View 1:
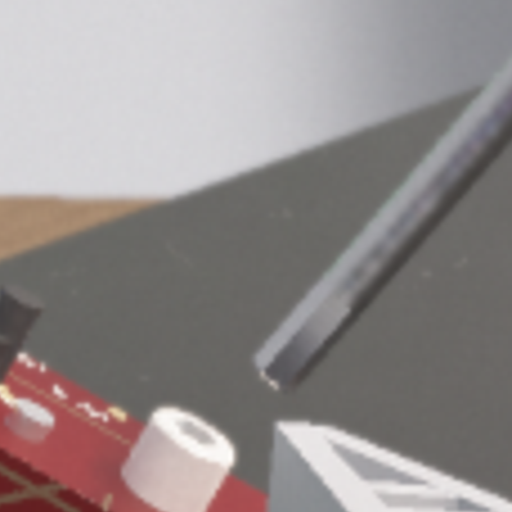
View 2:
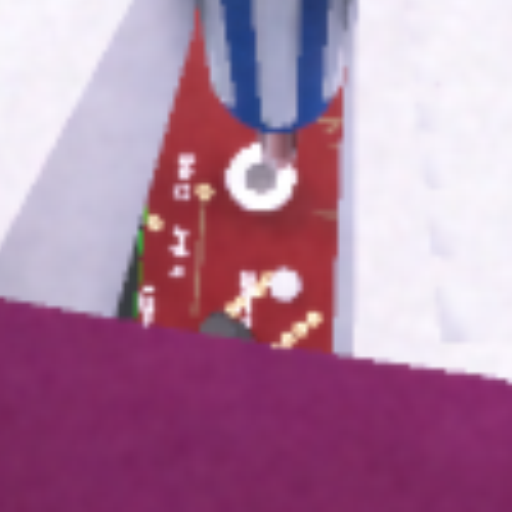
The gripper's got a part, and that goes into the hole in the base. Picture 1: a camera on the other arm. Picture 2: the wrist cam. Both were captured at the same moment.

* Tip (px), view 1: [271, 377]
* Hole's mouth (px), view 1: [196, 433]
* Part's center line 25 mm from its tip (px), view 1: [451, 168]
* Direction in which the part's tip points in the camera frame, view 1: [-0.61, 0.75, 0.24]
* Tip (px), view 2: [279, 154]
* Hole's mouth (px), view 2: [260, 178]
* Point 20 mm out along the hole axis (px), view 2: [256, 179]
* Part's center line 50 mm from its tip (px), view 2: [276, 66]
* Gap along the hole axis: 8.9 mm
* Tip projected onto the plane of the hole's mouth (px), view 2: [280, 154]
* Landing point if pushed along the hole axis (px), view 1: [224, 458]
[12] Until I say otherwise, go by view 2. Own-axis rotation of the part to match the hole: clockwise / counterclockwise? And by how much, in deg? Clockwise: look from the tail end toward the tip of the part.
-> Can't tell exactly from this view: probably between 28 deg clockwise and 4 deg counterclockwise. I'd look again from closer, or from another side.
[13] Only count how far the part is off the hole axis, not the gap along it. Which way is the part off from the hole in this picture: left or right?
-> right
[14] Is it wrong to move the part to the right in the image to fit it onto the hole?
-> Yes
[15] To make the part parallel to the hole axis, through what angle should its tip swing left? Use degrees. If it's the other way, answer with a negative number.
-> 0
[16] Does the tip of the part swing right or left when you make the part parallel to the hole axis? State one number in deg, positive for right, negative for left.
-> 0
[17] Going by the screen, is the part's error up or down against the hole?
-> The error is up on the screen.
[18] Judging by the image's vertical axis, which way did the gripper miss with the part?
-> Up
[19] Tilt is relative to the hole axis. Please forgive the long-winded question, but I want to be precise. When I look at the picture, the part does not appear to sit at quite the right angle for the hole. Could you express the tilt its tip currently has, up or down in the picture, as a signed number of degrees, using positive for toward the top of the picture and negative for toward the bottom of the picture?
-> -10°
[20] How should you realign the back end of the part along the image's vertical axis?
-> Tilt it down
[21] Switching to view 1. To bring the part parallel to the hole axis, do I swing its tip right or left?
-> Right
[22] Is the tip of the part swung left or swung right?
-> It's swung left.
